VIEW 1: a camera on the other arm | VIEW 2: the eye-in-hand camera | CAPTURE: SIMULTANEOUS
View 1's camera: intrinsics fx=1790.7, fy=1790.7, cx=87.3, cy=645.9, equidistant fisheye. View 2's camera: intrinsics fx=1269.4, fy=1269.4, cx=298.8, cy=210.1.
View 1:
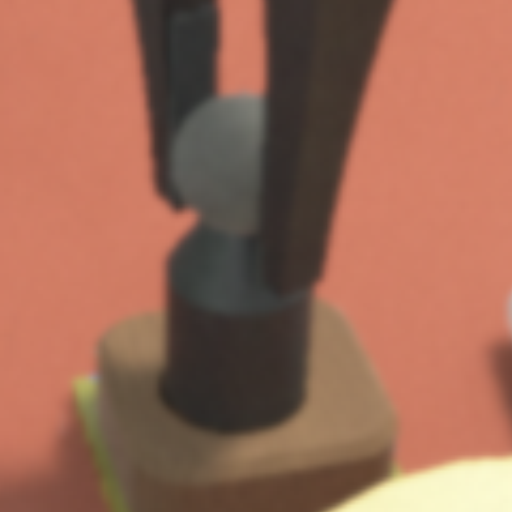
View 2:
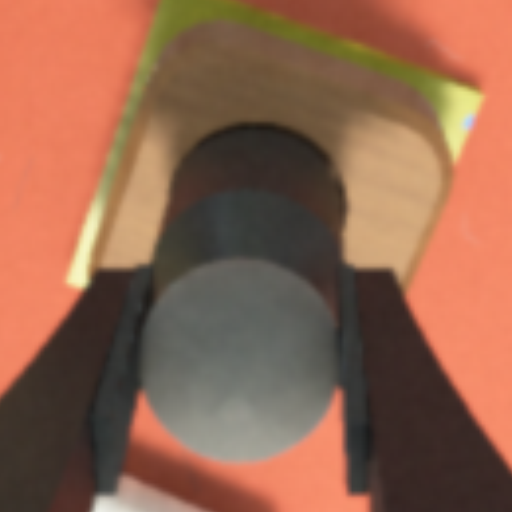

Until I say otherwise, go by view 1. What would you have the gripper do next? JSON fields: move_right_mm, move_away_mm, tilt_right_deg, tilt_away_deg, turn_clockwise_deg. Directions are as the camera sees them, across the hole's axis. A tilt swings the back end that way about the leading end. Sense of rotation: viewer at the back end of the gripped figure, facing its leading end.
{"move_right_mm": -0.4, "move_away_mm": 0.2, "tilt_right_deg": 0, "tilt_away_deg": 0, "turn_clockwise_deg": 0}
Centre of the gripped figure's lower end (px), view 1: (235, 385)
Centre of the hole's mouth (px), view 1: (232, 385)
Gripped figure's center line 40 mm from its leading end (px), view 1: (244, 144)
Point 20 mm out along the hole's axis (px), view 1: (236, 270)
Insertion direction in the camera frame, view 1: [0.03, 0.66, 0.75]
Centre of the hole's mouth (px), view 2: (257, 208)
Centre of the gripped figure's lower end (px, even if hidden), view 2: (254, 210)
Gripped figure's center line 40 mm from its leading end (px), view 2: (239, 375)
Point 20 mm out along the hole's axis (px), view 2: (252, 278)
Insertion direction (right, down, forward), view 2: [0.00, -0.36, 0.93]
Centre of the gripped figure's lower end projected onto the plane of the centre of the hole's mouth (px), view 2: (254, 209)
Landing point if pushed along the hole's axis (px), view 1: (235, 386)
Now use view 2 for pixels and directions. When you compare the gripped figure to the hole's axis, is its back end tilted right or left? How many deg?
Left, 0.3°
